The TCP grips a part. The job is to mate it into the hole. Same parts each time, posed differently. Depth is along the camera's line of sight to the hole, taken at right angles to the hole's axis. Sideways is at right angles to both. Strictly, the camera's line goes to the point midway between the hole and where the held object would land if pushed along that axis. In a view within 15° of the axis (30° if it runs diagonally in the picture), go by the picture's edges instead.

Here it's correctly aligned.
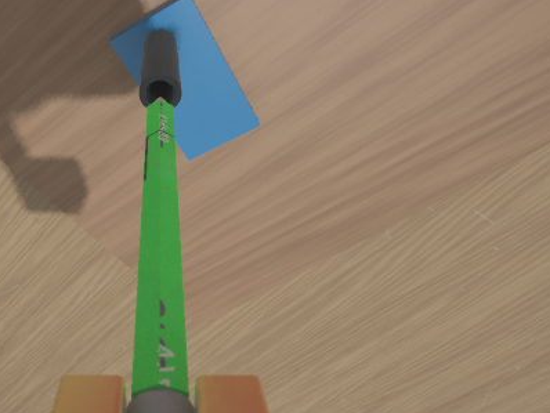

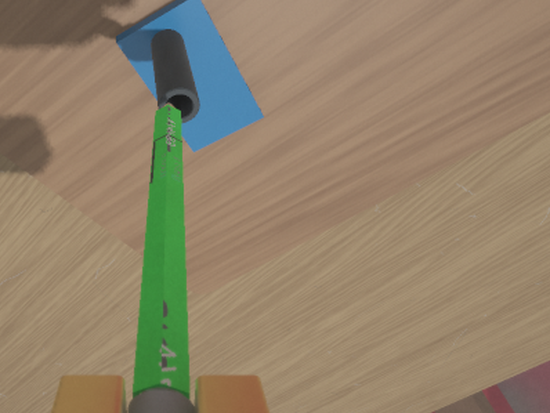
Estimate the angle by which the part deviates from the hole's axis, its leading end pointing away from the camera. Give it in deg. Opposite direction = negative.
8

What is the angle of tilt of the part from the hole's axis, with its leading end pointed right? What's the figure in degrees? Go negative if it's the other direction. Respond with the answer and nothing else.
4
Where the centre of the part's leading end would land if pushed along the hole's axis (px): [168, 99]
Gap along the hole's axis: 2.6 mm

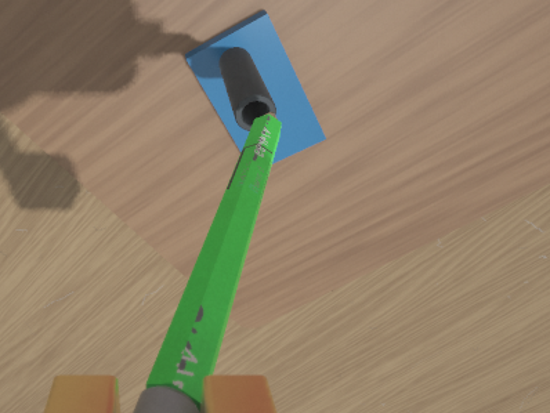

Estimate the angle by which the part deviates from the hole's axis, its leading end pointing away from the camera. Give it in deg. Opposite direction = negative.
11

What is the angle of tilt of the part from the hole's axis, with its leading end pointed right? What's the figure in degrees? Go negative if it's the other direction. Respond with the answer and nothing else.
17
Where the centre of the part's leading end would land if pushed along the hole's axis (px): [265, 99]
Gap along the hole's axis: 10.5 mm

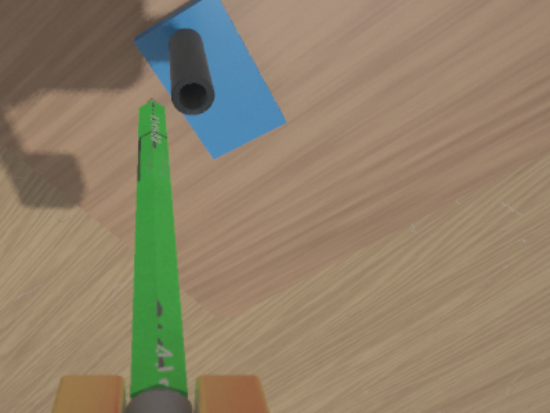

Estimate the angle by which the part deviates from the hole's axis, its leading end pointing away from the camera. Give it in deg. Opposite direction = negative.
1

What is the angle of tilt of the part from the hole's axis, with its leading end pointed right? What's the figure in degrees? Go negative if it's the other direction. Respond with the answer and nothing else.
-2
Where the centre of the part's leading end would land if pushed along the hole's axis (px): [151, 98]
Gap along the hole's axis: 0.4 mm

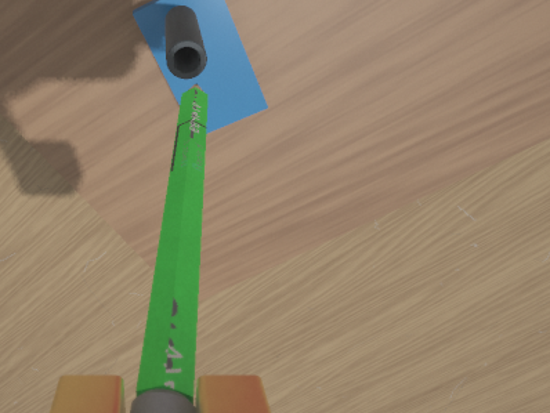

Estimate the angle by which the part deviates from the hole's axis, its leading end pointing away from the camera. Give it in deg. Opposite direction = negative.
-2

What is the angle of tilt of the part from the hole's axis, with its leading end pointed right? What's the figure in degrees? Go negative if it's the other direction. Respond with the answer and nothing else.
7
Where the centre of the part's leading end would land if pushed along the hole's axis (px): [193, 66]
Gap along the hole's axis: 16.8 mm

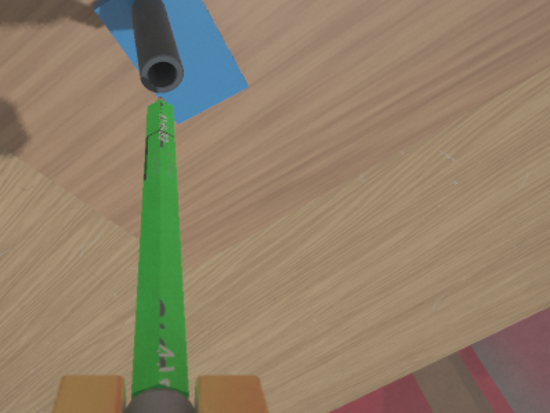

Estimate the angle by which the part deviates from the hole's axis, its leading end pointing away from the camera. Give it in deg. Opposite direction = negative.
10

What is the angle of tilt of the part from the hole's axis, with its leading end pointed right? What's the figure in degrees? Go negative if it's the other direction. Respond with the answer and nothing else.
5
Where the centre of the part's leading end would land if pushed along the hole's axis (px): [159, 92]
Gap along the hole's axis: 3.0 mm

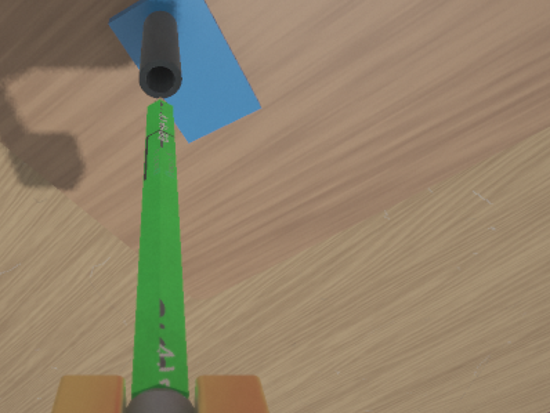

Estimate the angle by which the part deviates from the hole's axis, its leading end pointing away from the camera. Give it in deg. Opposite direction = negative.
3

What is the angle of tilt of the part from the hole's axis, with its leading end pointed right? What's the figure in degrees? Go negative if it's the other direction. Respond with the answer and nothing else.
0
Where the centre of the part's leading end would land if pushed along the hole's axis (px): [160, 92]
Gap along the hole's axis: 3.6 mm

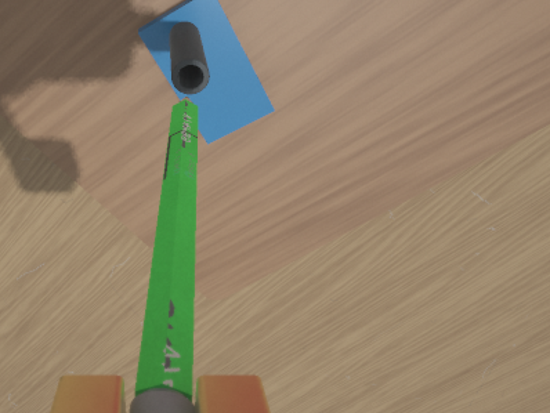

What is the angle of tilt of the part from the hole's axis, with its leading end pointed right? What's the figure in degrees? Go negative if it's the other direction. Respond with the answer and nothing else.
5
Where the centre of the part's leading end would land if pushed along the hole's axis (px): [183, 71]
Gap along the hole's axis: 23.3 mm
